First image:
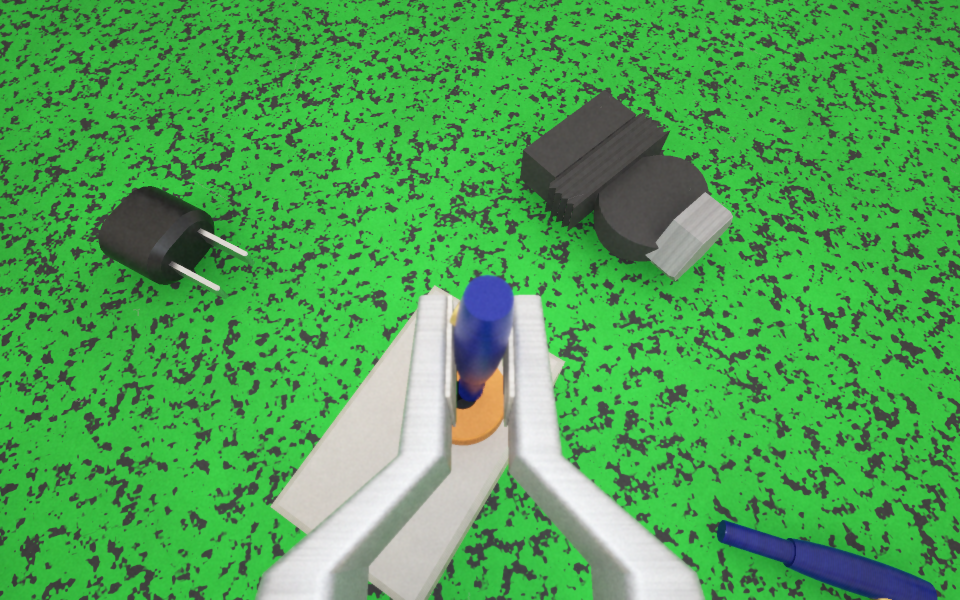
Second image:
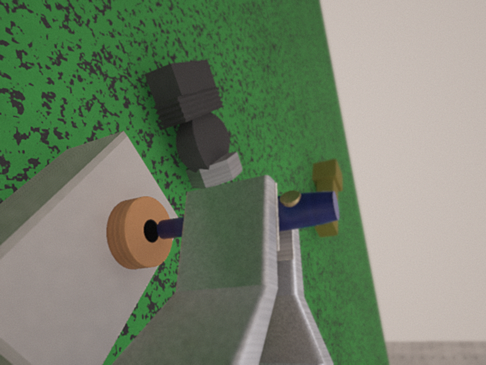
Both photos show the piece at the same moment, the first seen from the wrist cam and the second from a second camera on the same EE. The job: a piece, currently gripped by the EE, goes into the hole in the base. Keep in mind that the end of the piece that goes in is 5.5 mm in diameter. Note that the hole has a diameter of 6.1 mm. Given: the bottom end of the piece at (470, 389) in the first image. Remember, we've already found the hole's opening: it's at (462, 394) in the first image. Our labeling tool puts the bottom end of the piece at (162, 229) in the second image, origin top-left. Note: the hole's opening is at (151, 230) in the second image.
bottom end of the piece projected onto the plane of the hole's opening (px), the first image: (470, 392)
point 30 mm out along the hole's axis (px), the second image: (246, 214)
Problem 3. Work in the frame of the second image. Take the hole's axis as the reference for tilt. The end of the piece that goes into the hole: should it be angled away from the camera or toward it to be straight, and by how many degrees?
Away from the camera, 4°
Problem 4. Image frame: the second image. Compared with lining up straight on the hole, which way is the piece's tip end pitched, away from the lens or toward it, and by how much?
Toward the lens, 4°
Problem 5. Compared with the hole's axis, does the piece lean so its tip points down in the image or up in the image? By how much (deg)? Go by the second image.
1° up
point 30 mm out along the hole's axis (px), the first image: (457, 350)
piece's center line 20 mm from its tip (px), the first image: (476, 361)
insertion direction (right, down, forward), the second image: [-0.89, 0.19, 0.42]
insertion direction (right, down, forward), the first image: [0.00, 0.41, 0.91]
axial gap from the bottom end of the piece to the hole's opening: 2.4 mm
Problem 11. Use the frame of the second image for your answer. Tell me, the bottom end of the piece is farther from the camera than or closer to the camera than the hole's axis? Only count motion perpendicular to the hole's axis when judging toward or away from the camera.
farther
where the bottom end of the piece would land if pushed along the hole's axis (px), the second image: (155, 230)
